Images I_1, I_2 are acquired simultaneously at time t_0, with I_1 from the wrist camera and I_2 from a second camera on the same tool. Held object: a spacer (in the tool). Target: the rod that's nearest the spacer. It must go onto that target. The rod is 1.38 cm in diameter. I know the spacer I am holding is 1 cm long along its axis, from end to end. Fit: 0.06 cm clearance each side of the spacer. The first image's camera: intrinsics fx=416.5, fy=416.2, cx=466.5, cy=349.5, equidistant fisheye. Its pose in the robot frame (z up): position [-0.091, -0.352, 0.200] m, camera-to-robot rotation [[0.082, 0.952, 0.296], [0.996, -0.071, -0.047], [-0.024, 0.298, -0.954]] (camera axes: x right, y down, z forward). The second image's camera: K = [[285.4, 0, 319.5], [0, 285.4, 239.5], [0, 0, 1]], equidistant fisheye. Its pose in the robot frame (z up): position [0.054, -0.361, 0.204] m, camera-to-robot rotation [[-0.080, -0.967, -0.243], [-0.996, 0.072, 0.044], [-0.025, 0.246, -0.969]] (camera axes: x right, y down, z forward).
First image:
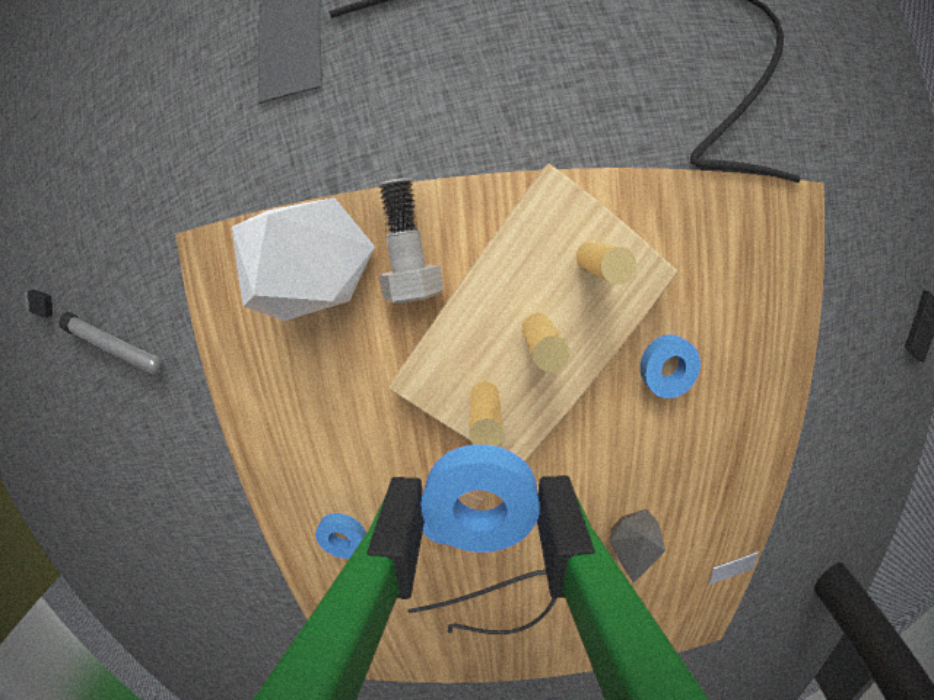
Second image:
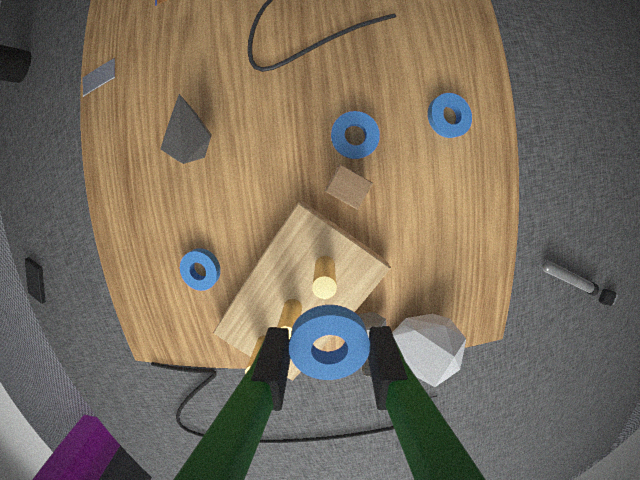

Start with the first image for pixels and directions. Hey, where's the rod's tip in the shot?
x=486, y=434
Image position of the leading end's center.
x=481, y=491
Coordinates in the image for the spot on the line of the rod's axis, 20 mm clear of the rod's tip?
x=487, y=461
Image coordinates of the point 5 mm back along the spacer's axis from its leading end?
x=480, y=501
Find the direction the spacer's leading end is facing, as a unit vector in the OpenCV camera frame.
[0.07, -0.30, 0.95]
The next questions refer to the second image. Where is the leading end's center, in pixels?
x=328, y=337
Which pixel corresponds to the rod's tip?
x=324, y=287
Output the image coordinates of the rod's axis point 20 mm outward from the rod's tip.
x=324, y=303
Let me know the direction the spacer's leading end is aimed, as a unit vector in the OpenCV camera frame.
[-0.02, -0.24, 0.97]
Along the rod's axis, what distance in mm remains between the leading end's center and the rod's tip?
43.5 mm
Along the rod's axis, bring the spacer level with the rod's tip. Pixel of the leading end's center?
x=328, y=295
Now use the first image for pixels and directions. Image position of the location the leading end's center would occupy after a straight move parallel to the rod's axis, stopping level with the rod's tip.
x=480, y=424
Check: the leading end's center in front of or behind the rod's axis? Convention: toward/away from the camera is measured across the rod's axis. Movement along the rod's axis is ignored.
In front
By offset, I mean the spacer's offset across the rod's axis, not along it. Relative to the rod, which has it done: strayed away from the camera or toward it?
toward
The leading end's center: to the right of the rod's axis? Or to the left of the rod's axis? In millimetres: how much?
Left, 2.2 mm
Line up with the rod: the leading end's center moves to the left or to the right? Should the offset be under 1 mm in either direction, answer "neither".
Right
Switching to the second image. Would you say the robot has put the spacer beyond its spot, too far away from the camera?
Yes
